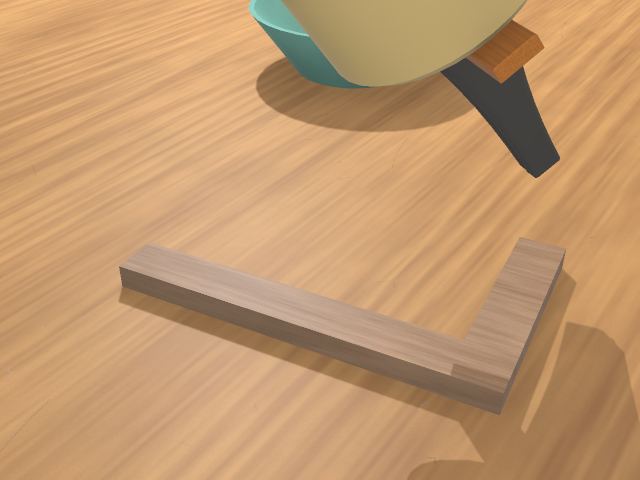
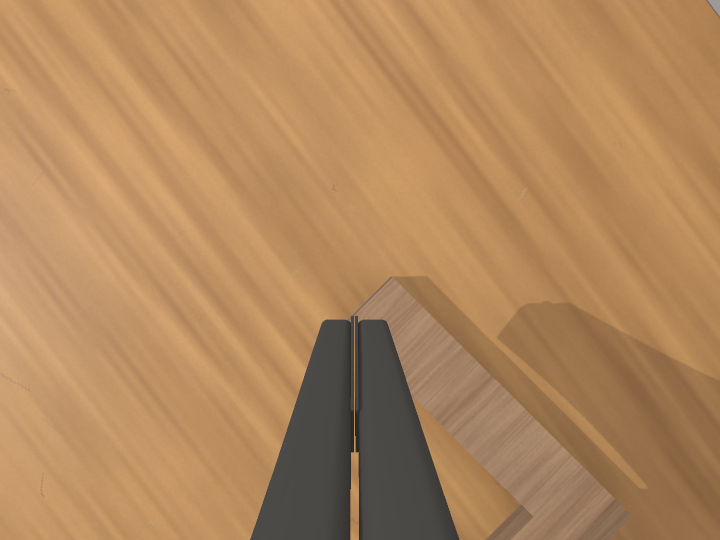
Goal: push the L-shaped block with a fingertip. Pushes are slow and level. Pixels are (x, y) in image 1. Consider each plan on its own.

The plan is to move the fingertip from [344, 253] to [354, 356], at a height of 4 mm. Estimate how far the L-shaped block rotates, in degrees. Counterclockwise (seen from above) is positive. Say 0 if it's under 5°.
22

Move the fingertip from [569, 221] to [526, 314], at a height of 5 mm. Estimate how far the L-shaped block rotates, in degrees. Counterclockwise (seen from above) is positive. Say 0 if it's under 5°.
-19

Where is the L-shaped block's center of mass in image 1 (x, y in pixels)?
[374, 312]

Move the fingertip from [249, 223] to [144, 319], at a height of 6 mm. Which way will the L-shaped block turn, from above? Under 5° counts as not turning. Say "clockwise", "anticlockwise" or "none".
anticlockwise

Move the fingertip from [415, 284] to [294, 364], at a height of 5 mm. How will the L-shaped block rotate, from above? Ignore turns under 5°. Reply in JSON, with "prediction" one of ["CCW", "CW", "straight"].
{"prediction": "straight"}

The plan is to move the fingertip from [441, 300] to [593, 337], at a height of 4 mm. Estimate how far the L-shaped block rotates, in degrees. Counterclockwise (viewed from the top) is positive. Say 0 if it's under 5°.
-8
